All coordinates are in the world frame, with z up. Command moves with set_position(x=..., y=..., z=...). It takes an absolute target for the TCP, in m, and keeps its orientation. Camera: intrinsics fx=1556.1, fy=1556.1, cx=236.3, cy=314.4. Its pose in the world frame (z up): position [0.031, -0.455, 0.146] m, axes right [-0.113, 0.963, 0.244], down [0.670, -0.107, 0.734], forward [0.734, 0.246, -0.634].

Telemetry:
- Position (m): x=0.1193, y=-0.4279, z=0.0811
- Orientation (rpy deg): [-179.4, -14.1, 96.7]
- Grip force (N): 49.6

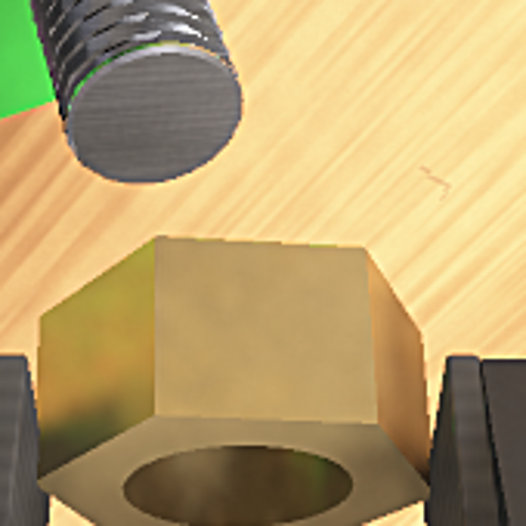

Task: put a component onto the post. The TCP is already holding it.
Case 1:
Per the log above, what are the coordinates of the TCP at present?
x=0.1193, y=-0.4279, z=0.0811
